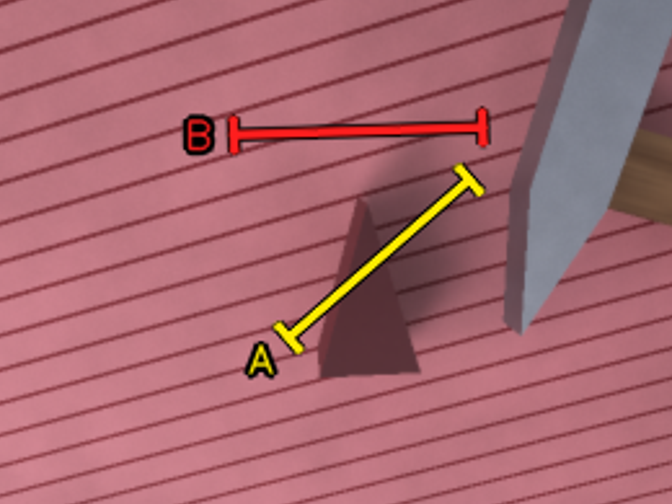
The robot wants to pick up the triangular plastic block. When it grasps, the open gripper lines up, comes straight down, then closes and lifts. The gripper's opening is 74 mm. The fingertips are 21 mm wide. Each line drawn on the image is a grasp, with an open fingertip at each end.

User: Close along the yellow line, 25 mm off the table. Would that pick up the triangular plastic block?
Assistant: Yes
